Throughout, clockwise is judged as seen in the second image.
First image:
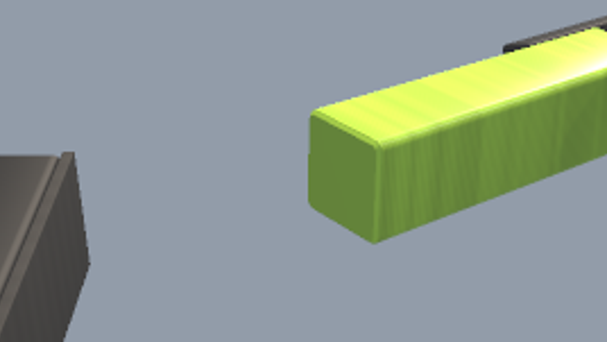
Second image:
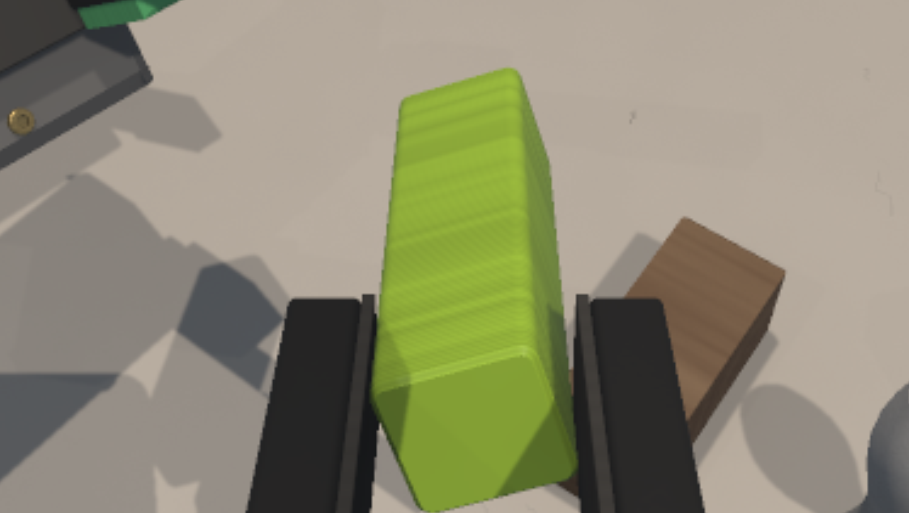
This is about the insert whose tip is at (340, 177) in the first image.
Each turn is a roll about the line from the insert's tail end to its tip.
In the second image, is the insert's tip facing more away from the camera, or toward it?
away
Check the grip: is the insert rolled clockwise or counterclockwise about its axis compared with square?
counterclockwise
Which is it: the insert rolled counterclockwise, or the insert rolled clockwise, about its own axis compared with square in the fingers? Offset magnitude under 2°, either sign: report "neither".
counterclockwise
